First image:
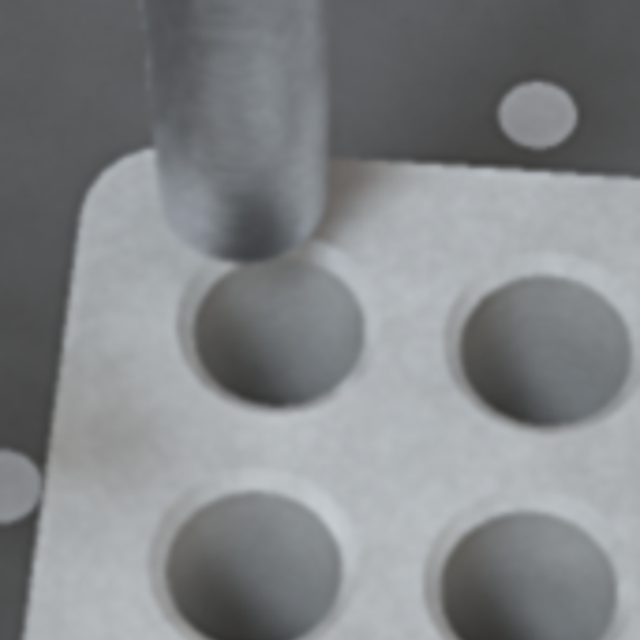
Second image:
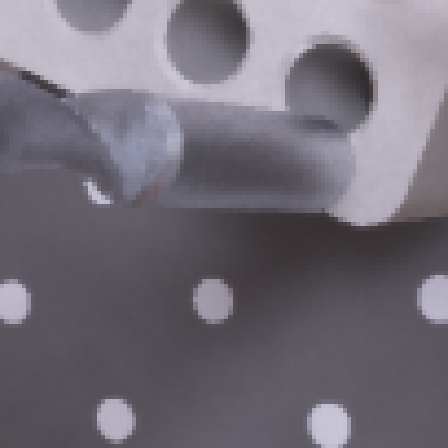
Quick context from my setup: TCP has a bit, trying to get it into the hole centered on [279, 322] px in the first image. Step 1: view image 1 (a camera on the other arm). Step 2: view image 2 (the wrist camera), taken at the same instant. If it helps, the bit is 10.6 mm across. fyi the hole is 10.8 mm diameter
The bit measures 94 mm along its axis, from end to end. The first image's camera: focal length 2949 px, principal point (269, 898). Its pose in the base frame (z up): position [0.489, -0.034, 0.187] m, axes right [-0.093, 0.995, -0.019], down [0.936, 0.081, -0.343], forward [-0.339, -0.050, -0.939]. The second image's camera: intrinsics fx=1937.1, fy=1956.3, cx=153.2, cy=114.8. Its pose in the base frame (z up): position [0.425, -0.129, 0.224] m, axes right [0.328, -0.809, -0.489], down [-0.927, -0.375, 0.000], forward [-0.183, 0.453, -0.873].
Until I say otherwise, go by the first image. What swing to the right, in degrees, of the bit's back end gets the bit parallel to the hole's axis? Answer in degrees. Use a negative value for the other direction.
0
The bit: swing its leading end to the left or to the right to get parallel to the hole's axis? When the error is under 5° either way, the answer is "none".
none
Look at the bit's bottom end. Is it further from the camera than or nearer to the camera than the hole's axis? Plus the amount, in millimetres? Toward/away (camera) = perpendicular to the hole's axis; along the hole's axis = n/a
further, 8 mm
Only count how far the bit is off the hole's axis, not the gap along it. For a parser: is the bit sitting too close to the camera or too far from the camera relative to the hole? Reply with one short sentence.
It is too far from the camera.
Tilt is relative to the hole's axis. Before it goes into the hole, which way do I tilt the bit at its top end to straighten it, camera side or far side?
Far side
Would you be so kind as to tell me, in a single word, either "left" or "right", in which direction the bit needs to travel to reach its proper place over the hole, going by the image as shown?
right
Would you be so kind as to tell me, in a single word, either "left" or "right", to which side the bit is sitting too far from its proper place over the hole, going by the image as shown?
left
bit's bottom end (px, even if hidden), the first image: (243, 196)
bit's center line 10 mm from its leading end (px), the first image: (240, 109)
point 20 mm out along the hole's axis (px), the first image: (273, 134)
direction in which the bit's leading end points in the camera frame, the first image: [0.01, 0.29, 0.96]
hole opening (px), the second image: (324, 92)
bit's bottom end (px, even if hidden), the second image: (315, 165)
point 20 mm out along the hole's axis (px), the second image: (244, 90)
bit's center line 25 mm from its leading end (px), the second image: (212, 155)
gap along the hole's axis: 2 mm
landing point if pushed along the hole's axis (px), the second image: (323, 164)
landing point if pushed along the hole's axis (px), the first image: (244, 216)
